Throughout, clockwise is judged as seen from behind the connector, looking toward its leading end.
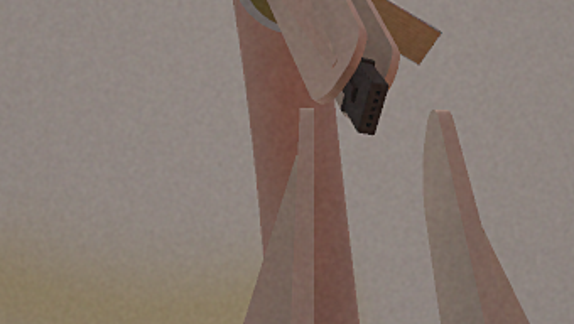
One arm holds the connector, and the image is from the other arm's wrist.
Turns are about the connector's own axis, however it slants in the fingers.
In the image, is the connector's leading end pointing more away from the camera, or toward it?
toward
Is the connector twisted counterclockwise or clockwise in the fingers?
clockwise
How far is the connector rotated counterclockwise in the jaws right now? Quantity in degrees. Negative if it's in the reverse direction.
-18
